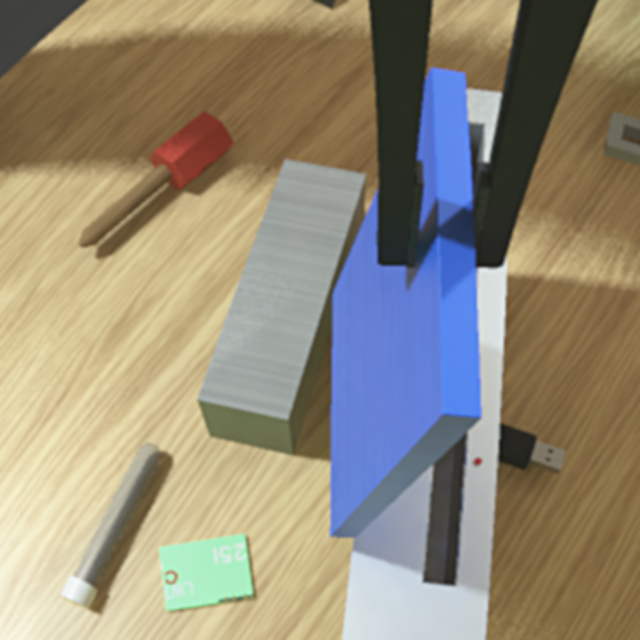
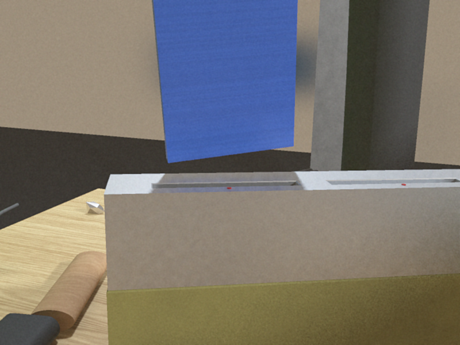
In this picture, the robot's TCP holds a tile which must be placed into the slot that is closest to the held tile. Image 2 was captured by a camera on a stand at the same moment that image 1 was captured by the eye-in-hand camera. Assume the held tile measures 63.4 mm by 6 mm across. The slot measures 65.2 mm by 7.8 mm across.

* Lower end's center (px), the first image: (343, 410)
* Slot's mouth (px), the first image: (449, 458)
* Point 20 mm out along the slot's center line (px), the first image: (458, 425)
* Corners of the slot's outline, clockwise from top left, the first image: (443, 343), (472, 346), (455, 585), (423, 582)
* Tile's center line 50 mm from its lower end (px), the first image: (392, 329)
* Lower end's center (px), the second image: (231, 152)
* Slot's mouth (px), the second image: (226, 184)
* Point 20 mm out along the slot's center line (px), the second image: (227, 139)
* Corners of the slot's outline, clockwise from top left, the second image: (152, 183), (295, 180), (300, 185), (152, 188)
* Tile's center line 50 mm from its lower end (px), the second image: (227, 50)
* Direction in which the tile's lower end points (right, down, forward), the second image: [0.03, 0.90, 0.43]
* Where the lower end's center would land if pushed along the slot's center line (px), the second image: (230, 170)
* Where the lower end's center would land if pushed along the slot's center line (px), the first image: (343, 425)

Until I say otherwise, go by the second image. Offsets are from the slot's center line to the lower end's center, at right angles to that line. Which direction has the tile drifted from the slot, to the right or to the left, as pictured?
It has drifted to the right.

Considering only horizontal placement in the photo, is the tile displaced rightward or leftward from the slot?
It's displaced rightward.

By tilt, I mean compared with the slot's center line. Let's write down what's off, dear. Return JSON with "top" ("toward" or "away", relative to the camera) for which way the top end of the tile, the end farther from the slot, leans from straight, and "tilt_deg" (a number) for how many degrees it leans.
{"top": "toward", "tilt_deg": 12.2}

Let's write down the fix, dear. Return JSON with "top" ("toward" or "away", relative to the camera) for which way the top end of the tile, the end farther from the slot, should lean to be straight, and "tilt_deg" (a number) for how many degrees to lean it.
{"top": "away", "tilt_deg": 12.2}

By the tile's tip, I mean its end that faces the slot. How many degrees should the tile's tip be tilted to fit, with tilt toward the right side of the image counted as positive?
-2.8°

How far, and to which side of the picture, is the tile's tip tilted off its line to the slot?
2.8° to the right

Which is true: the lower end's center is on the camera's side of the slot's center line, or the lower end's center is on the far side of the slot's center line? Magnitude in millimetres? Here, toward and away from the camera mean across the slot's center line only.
Far side, 28 mm

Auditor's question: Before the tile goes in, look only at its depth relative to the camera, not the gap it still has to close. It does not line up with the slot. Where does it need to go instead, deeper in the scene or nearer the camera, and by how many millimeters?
Nearer the camera, 28 mm

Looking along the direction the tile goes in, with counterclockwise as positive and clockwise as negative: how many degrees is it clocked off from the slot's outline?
6.2°

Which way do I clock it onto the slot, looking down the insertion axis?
Clockwise

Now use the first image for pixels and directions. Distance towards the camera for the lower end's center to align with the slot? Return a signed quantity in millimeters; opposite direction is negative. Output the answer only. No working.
5

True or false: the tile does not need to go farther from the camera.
True

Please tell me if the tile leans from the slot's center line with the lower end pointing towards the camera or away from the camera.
Away

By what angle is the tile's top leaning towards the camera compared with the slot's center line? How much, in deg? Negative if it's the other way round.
4.4
